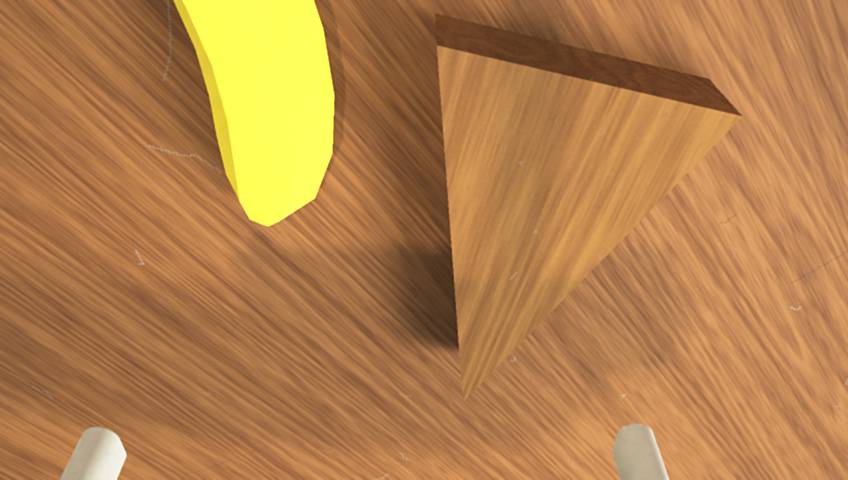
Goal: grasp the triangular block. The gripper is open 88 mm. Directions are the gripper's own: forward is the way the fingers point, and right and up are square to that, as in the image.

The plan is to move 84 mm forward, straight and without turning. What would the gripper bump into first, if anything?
The triangular block
